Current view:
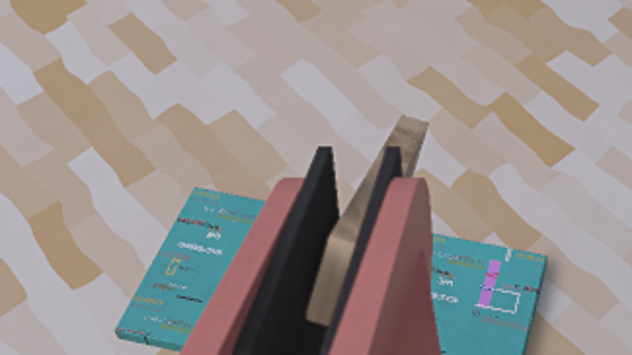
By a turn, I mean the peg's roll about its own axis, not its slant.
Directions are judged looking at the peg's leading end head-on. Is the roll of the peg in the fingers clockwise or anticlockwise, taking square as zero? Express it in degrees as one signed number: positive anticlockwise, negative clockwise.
+18
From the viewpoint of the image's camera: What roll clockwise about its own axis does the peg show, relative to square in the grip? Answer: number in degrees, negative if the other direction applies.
+18
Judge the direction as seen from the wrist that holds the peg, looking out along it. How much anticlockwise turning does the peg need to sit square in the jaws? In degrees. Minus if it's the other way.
+18
